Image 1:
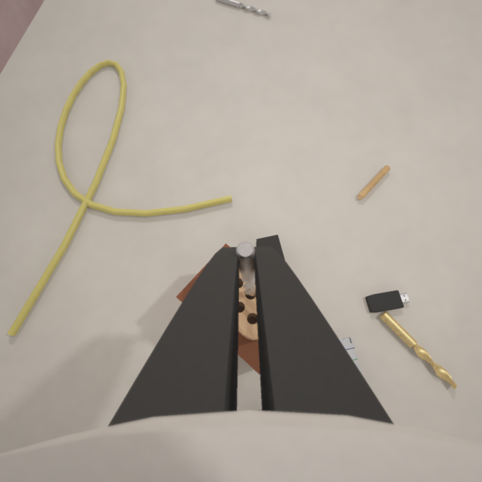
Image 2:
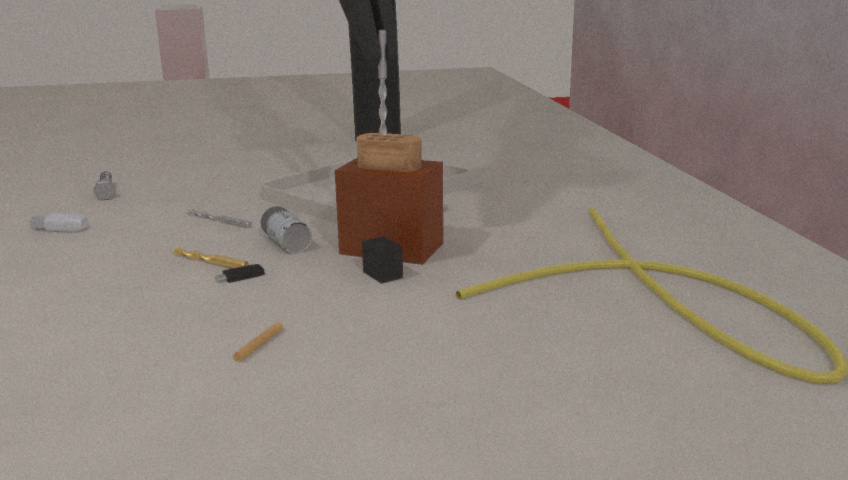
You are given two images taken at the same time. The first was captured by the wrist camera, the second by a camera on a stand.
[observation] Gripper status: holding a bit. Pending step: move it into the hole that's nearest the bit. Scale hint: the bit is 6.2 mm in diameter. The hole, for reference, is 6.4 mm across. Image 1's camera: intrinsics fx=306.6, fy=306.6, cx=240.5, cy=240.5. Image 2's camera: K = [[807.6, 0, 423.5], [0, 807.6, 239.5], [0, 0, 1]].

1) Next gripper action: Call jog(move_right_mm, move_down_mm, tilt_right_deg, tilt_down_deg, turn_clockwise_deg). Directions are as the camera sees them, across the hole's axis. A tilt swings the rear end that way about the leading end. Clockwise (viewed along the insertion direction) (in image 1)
jog(0.5, 0.2, 1, 0, 0)
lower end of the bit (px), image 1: (249, 292)
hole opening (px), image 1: (250, 294)
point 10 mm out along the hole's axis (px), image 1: (250, 290)
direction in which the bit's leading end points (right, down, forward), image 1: [0.05, 0.34, 0.94]
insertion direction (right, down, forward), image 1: [0.02, 0.34, 0.94]
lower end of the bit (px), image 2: (383, 134)
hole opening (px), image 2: (382, 139)
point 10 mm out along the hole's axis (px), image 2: (382, 126)
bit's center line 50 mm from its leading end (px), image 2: (382, 67)
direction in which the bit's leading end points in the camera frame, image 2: [-0.01, 0.94, 0.34]
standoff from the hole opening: 4 mm
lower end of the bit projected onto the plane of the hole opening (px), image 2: (383, 139)
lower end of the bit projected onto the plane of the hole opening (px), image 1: (249, 293)
